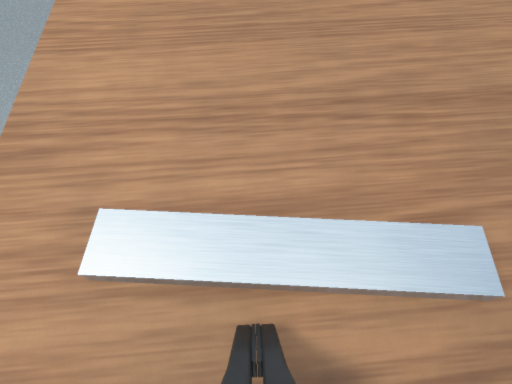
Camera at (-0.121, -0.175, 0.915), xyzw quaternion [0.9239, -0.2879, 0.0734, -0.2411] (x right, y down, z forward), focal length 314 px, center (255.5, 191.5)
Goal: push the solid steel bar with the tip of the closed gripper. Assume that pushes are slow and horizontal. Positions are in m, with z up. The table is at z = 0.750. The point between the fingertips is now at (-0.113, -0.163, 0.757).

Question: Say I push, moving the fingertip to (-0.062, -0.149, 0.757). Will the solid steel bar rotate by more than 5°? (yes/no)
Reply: yes

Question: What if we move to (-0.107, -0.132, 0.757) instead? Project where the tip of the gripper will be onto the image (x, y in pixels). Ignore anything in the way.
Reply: (231, 268)
